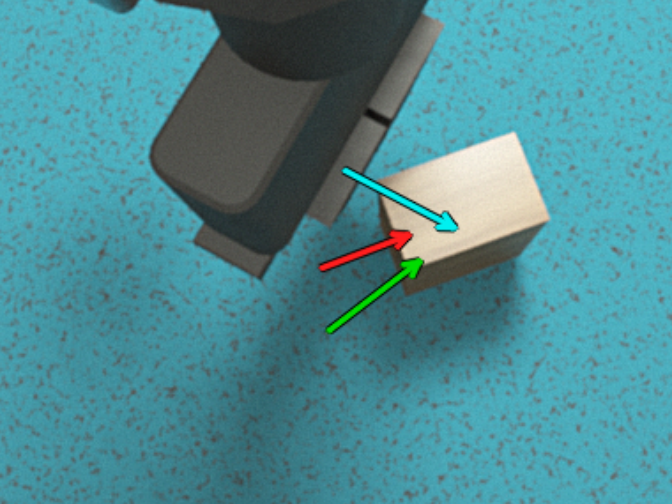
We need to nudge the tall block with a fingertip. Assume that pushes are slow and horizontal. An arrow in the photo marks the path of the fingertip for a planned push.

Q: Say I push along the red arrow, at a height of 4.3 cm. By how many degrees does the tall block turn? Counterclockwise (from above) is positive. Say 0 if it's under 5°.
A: 0
